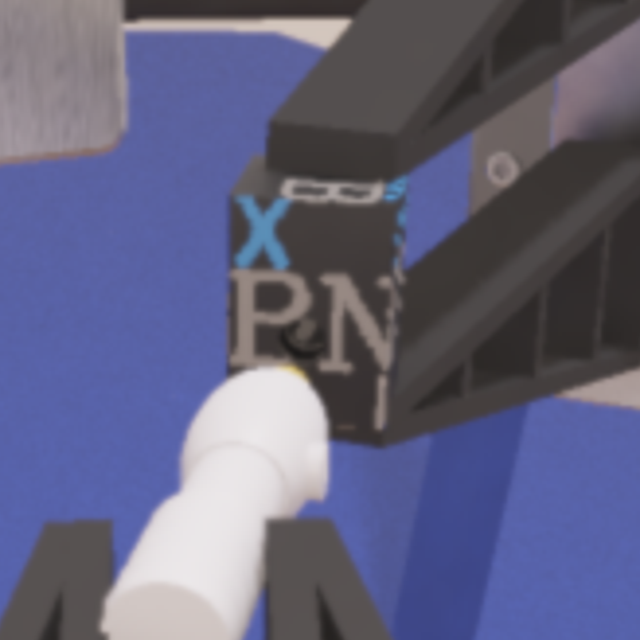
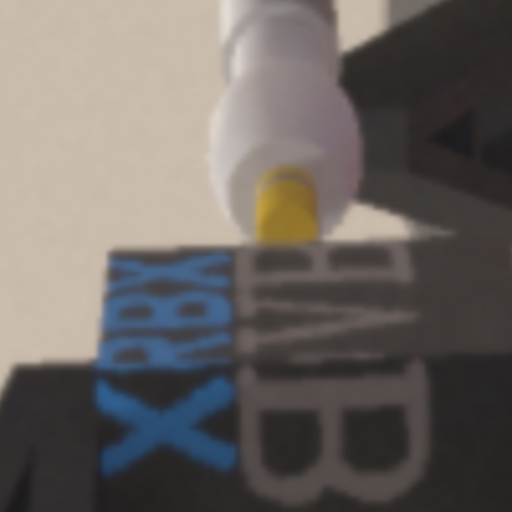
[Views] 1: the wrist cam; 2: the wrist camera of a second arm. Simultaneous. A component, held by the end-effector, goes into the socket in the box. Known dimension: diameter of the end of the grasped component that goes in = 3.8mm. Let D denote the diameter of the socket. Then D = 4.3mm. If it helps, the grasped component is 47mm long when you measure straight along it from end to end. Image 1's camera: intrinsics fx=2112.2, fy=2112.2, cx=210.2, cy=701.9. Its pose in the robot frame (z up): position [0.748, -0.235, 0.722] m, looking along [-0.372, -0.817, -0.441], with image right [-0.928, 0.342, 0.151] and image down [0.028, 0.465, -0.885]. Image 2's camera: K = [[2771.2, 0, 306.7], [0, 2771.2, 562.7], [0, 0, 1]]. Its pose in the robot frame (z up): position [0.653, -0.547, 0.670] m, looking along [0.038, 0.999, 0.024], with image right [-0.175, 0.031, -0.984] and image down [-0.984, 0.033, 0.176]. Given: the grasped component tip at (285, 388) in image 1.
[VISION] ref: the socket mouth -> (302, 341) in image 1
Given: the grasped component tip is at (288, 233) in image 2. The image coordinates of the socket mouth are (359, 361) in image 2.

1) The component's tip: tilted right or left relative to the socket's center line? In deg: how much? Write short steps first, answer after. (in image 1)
Tip at (285, 388)
30 mm back along its center line: (216, 534)
If it were straight, that would be at (230, 532)
The difference has a component of 12.9 px left
At about 15.06 px/mm, that's 12.9 / 15.06 = 0.9 mm
Its back end leans asin(0.9 / 30) = 2° that way, so its tip points right
Answer: 2° right
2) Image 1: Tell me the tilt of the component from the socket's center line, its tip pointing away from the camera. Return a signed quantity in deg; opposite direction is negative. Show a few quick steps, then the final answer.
Tip at (285, 388)
30 mm back along its center line: (216, 534)
If it were straight, that would be at (230, 532)
The difference has a component of 6.9 px farther from the camera
At about 13.8 px/mm, that's 6.9 / 13.8 = 0.5 mm
Its back end leans asin(0.5 / 30) = 1° that way, so its tip points closer to the camera
Answer: -1
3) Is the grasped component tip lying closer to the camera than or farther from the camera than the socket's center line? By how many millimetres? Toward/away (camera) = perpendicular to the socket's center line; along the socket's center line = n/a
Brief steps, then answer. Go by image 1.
Image 1: tip at (285, 388), socket at (302, 341)
Image 2: tip at (288, 233), socket at (359, 361)
Let g be the gap along the axis, d the offset away from image 1's camera, and s the offset to the right in image 1
s ≈ 0.1 mm
In image 1 it looks 3.9 mm out along the axis: 0.31 g + 0.95 d = 3.9
In image 2 it looks -3.5 mm across the axis (right is positive): 0.97 d + 0.24 s = -3.5
Solving: g = 23.7 mm, d = -3.6 mm
Answer: 3.6 mm closer
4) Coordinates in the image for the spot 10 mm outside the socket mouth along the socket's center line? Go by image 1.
(289, 376)
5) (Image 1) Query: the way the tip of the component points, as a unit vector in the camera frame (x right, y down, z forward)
[0.18, -0.45, 0.87]
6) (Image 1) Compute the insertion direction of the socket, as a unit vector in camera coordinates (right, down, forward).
[0.15, -0.45, 0.88]
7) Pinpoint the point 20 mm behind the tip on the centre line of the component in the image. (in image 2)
(283, 121)
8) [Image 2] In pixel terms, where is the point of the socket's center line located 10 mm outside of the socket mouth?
(352, 292)
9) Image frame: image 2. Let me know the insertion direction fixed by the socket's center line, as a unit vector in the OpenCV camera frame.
[0.03, 0.45, -0.89]
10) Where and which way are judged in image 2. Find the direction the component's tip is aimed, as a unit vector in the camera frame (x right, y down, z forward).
[0.02, 0.48, -0.88]
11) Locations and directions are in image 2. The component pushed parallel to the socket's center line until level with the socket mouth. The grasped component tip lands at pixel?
(296, 384)
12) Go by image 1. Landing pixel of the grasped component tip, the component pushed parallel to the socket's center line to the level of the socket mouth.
(316, 305)
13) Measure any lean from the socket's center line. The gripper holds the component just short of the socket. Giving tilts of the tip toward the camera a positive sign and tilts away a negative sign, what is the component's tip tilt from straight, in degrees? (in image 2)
-2°
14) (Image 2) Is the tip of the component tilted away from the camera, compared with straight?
Yes
